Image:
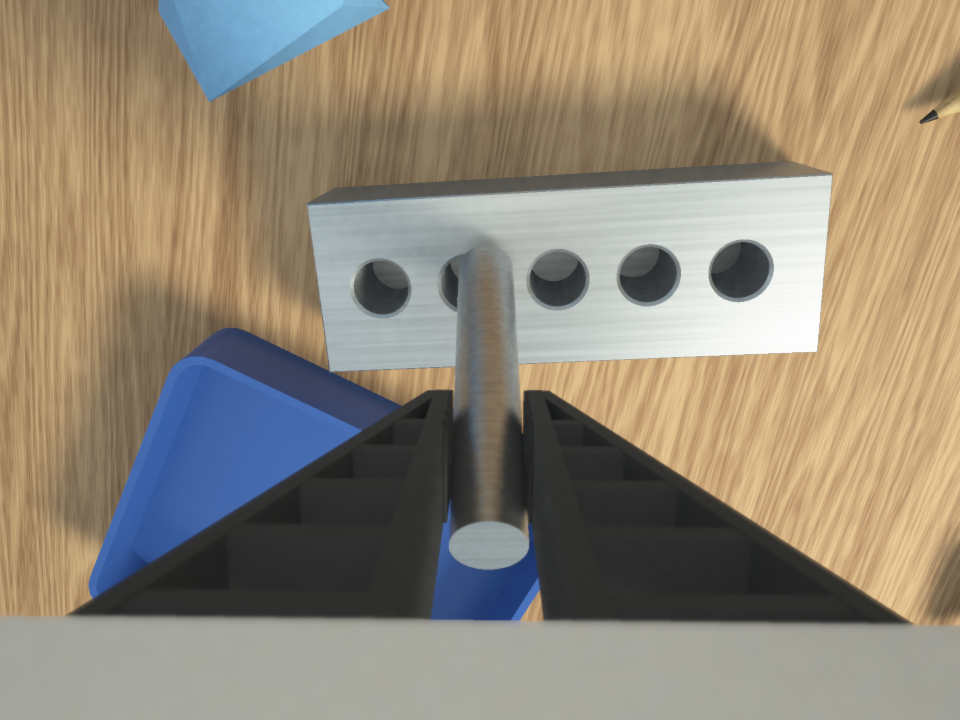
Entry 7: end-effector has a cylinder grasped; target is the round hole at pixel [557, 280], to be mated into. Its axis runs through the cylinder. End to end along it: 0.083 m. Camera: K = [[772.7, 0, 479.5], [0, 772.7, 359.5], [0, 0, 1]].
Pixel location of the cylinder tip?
(485, 268)

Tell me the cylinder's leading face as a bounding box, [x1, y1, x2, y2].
[458, 245, 512, 290]

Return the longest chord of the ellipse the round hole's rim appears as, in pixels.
57 px

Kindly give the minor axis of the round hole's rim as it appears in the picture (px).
54 px

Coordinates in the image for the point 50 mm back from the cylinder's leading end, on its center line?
(487, 408)

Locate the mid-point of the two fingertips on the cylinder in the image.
(488, 431)

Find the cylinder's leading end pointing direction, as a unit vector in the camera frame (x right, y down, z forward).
[0.00, -0.66, 0.76]

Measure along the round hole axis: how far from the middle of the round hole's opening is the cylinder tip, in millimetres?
Can't tell exactly from nearly end-on: roughly 0 to 16 mm. A look from the side would help.

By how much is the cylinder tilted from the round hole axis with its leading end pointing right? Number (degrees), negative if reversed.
-3

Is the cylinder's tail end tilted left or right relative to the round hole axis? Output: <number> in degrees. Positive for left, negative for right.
-3

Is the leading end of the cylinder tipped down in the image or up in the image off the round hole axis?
Up

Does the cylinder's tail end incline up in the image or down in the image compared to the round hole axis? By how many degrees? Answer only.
Down, 21°

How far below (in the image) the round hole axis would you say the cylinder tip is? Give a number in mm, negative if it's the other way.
-3.4

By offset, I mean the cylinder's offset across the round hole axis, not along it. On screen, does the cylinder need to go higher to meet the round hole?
No
